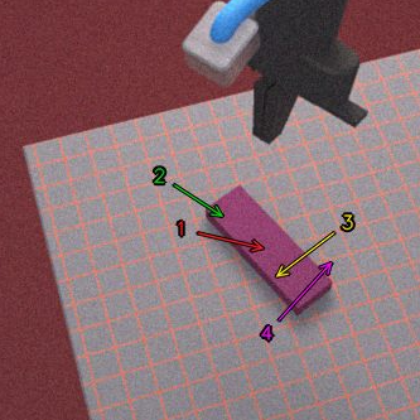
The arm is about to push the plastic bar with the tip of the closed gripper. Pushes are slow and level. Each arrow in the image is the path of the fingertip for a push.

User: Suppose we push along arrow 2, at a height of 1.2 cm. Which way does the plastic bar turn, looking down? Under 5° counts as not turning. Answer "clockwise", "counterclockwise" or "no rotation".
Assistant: no rotation

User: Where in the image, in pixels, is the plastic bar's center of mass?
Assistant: (267, 248)

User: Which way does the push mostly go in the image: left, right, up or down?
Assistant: right
